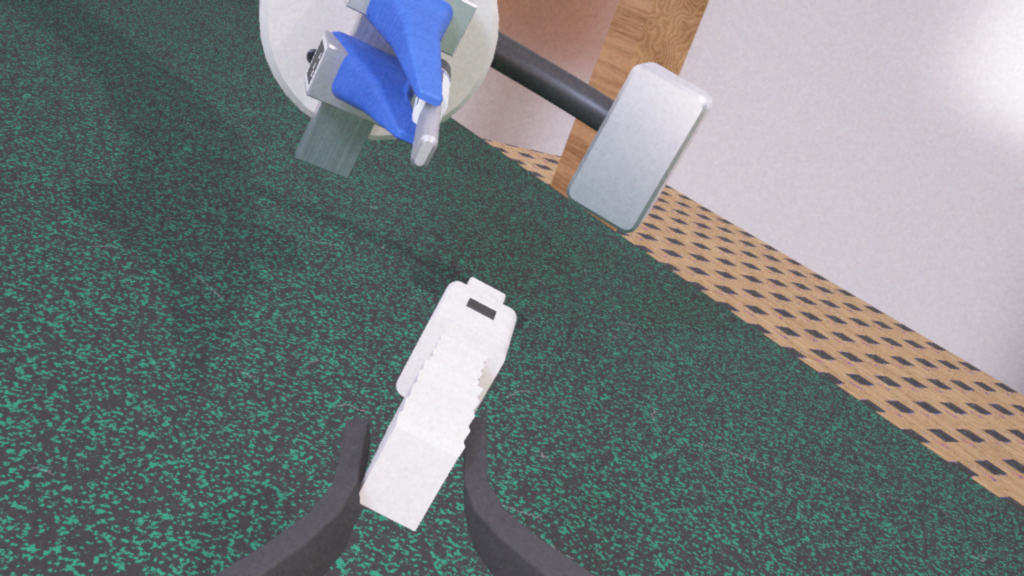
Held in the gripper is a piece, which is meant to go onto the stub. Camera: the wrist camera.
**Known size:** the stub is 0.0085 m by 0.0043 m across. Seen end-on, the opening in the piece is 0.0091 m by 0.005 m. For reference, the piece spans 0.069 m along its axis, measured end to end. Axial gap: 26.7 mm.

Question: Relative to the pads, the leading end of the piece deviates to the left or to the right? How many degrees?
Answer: Right, 9 degrees
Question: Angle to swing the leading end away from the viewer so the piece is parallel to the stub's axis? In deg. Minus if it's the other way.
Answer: -5
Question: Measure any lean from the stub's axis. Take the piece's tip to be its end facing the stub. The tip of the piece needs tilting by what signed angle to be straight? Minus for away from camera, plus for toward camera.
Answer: +5°
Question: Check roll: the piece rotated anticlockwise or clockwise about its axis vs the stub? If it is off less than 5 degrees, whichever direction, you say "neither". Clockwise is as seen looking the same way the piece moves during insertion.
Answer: neither
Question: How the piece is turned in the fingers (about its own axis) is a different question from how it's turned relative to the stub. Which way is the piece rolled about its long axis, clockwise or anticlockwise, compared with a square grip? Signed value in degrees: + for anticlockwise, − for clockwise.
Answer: -27
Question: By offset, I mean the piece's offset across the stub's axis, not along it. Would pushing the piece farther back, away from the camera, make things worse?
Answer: Yes
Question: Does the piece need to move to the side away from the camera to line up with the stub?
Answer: No
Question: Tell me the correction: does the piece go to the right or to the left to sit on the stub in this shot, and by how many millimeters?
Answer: To the left, 13.1 millimeters
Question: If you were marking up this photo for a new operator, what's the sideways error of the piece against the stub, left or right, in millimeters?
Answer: Right, 13.1 mm
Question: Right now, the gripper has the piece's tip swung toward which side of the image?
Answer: Right
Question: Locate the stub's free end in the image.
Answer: [423, 153]
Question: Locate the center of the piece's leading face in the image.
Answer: [475, 309]
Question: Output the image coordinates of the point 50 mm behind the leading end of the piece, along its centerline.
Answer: [430, 418]
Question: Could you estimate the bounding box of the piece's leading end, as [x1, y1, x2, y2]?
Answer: [445, 276, 506, 342]
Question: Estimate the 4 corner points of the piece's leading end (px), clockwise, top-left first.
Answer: [471, 276], [506, 294], [479, 342], [445, 324]
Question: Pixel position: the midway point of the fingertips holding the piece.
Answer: [417, 428]
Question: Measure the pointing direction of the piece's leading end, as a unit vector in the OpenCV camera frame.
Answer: [0.10, -0.33, 0.94]
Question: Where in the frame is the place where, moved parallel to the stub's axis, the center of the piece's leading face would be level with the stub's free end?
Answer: [475, 259]
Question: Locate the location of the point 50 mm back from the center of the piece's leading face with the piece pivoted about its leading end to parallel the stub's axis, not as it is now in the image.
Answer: [477, 444]
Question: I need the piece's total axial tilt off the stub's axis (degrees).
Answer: 10 degrees
